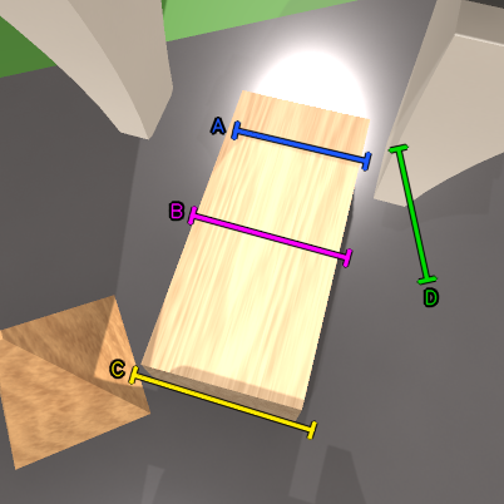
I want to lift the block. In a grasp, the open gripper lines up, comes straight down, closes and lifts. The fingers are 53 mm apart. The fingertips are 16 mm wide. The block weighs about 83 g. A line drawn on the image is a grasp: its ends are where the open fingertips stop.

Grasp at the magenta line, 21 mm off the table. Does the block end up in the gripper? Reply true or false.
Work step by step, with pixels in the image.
Open fingertips: [192, 215] and [347, 258]
Way in: clear.
The fingers overlap it by 9 mm from their tips.
Width at the pads: 46 mm
Once gripped, the pads press on it head-on.
Weight: about 83 g
Center of mass: [267, 247], 1 mm horizontally from the middle of where it's gripped
The pads can hold that.
Answer: true
